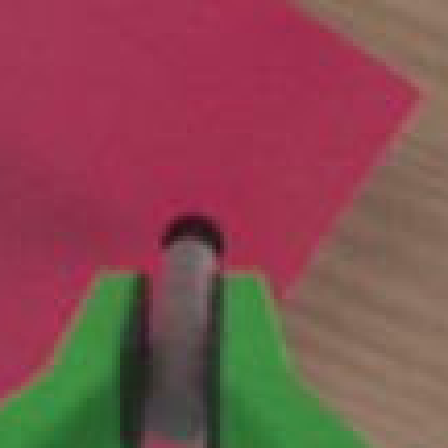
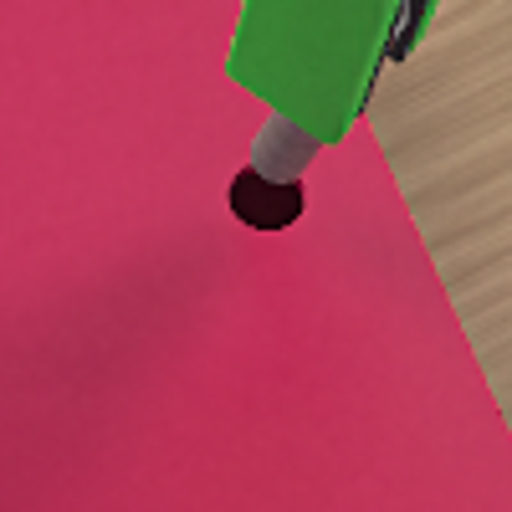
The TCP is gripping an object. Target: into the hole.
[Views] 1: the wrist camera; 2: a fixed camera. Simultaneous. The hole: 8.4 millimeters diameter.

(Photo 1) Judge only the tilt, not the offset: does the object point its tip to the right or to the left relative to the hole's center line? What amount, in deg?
Left, 2 degrees

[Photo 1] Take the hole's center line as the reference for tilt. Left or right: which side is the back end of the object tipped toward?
Right

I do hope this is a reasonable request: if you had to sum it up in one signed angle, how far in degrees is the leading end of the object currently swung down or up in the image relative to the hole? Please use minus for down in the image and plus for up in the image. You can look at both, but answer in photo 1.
+11°

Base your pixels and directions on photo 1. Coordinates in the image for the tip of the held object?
(189, 262)

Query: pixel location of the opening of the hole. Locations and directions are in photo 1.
(192, 244)

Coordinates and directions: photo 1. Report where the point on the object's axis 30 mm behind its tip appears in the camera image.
(178, 375)

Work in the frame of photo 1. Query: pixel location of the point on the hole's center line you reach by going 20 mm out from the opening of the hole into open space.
(179, 276)

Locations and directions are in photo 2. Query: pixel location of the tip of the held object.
(279, 155)

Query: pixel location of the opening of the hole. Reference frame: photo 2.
(267, 196)

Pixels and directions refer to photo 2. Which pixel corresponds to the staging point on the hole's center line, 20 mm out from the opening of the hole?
(281, 106)

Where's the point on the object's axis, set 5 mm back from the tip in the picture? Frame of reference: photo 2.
(291, 136)

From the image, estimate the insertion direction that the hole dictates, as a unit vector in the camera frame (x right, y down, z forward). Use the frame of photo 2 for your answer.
[-0.08, 0.57, 0.82]

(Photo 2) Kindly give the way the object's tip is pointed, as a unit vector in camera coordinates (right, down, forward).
[-0.26, 0.48, 0.84]

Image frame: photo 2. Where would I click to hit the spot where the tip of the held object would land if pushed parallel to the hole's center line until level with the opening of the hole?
(272, 196)

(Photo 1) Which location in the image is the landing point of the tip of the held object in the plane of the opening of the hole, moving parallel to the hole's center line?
(194, 248)

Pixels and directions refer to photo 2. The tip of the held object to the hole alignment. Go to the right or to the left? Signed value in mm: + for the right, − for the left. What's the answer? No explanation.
-0.6
